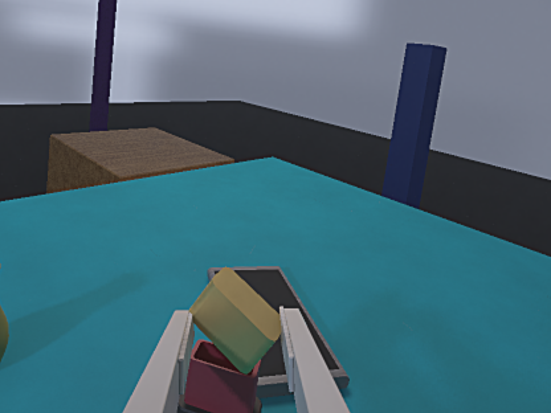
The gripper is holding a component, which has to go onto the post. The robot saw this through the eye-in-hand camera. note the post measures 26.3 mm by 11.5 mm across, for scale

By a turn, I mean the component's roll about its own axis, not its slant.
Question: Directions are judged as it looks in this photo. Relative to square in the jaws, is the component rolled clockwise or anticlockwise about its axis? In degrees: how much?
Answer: clockwise, 27°
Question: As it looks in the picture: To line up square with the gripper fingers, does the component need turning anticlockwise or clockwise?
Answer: anticlockwise
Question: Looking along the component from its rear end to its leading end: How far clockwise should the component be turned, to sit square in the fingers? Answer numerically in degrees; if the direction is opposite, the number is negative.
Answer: -27
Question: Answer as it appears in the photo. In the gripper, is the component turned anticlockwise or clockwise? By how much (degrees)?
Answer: clockwise, 27°
